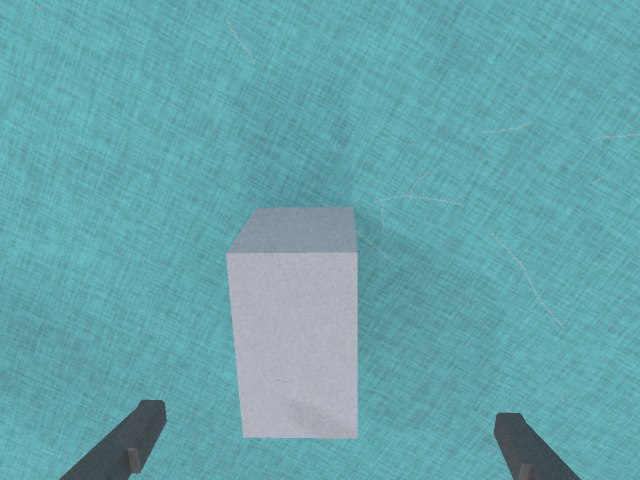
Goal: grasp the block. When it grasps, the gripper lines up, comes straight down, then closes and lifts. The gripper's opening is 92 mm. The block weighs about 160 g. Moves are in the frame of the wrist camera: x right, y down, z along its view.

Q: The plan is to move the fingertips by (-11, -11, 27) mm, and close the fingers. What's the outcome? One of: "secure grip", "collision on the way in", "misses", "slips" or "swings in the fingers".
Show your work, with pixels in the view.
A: Open fingertips: (160, 350) and (430, 359)
Their height above the table: 61 mm
Way in: clear.
Between the pads: nothing. They close 3 mm short of it.
Answer: misses

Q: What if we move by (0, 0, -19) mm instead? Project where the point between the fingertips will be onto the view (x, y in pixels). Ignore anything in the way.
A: (329, 447)

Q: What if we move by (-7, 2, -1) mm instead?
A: (302, 424)
